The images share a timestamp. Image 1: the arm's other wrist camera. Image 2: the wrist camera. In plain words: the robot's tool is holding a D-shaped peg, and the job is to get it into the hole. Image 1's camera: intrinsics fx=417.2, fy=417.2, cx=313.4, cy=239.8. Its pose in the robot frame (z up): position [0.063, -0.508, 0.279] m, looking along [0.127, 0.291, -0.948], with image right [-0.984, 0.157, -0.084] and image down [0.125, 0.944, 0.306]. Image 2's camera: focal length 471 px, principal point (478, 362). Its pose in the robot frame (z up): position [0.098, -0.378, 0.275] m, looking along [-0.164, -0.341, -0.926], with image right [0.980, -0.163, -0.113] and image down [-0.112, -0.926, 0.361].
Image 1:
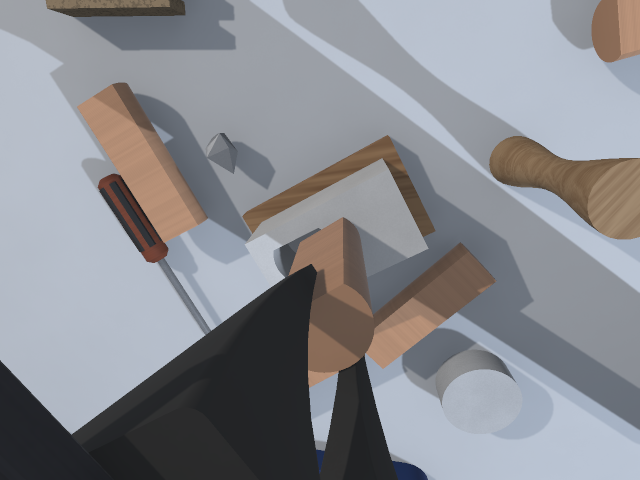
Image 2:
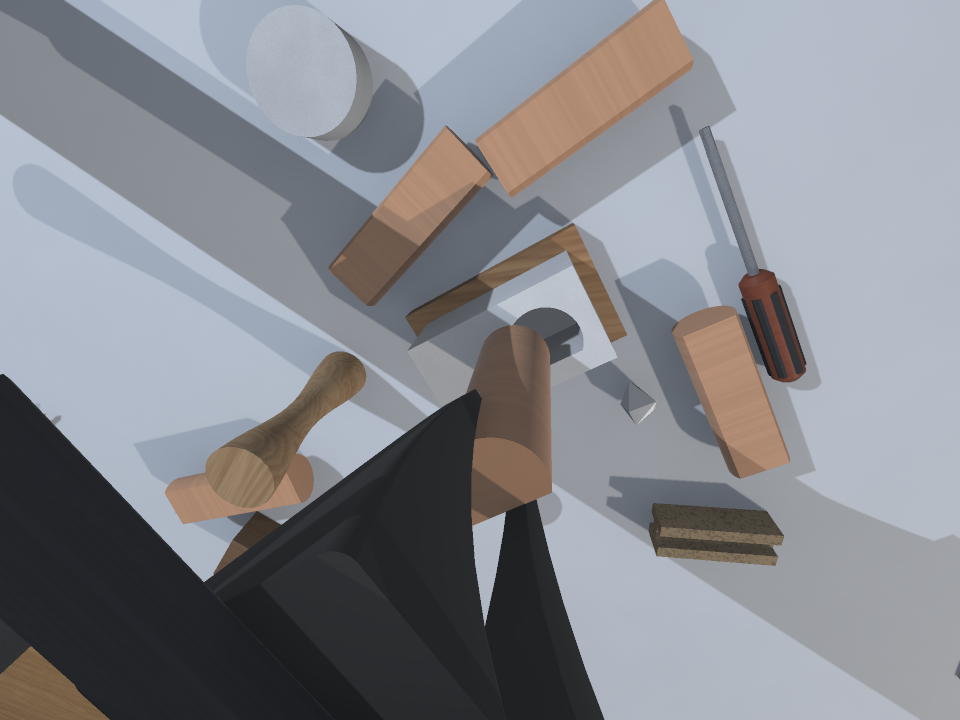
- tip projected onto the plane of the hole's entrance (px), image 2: (514, 357)
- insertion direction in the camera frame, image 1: [0.08, -0.31, 0.95]
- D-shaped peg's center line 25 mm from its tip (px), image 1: (328, 260)
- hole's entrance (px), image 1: (304, 255)
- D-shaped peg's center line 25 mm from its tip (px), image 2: (510, 384)
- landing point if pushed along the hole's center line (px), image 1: (330, 243)
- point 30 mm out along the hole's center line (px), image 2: (546, 371)

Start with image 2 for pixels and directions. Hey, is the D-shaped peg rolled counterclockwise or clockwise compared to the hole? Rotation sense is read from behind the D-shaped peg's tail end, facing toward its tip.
counterclockwise
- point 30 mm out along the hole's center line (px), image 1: (297, 279)

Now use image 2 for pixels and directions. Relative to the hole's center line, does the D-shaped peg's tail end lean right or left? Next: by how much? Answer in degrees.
1.1 deg left

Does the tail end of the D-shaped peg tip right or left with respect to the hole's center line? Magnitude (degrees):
1.1 deg left

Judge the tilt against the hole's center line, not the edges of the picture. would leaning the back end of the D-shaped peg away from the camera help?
no

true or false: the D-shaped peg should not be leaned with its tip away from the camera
false

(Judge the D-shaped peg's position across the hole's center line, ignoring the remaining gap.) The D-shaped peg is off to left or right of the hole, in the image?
Left

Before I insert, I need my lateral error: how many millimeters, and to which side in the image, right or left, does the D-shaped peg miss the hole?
12 mm, left
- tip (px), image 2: (514, 358)
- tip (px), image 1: (330, 244)
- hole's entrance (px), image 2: (545, 344)

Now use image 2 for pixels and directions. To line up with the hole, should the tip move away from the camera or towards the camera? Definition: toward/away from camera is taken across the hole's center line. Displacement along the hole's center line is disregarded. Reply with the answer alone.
towards

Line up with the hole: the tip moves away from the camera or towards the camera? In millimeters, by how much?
6 mm towards
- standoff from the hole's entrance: 1 mm
